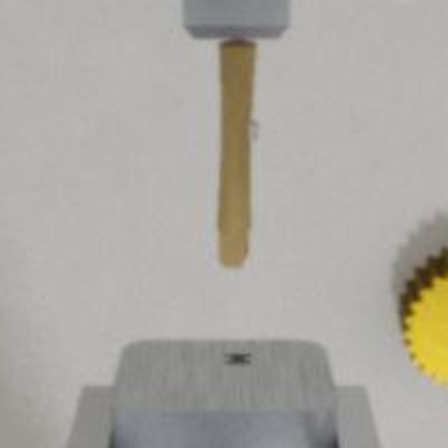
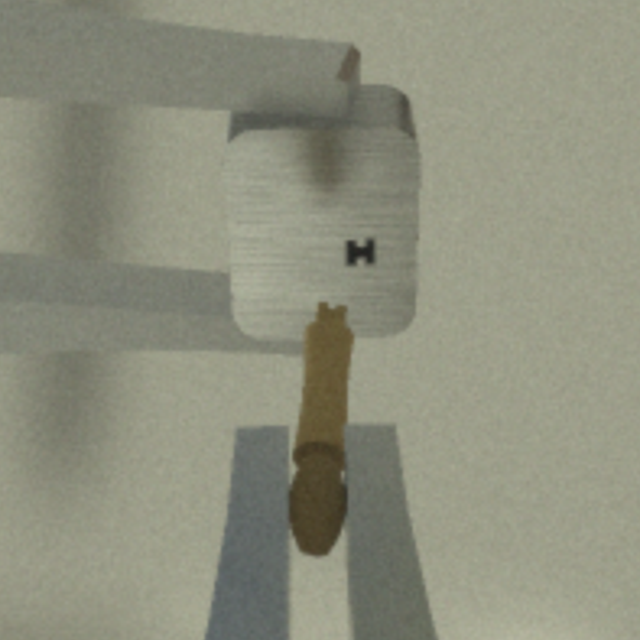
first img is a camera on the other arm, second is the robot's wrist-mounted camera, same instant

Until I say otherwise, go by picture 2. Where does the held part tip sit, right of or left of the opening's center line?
Left
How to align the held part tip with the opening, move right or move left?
Right
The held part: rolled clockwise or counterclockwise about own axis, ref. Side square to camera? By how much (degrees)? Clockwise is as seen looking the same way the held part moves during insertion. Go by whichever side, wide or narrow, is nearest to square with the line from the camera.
Can't tell exactly from this view: somewhere between 30 degrees clockwise and 2 degrees counterclockwise. A closer look or another angle would help.
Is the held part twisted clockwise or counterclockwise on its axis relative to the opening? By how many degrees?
Hard to tell from this view: probably between 31 degrees clockwise and 2 degrees clockwise. A closer look or another angle would help.
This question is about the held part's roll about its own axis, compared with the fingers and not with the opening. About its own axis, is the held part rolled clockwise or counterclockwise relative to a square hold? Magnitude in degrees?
Hard to tell from this view: probably between 34 degrees clockwise and 5 degrees clockwise. A closer look or another angle would help.
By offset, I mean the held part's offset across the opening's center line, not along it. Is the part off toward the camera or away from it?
toward
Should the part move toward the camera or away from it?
away
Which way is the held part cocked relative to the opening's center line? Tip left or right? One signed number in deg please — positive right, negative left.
3
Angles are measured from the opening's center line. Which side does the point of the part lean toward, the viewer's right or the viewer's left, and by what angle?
The viewer's right, 3°
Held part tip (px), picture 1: (233, 264)
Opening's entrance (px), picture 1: (238, 358)
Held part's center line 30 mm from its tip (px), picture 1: (237, 72)
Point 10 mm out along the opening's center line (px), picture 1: (238, 304)
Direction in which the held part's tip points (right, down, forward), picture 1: [-0.01, 0.88, 0.47]
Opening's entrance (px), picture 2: (361, 252)
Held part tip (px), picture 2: (330, 311)
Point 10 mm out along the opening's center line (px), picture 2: (363, 285)
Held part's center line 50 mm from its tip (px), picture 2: (314, 545)
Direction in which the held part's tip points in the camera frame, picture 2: [0.03, -0.60, 0.80]
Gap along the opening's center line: 19 mm
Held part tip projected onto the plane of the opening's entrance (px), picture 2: (328, 247)
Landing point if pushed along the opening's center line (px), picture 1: (233, 370)
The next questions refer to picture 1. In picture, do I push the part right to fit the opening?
Yes
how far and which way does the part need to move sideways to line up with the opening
1 mm right
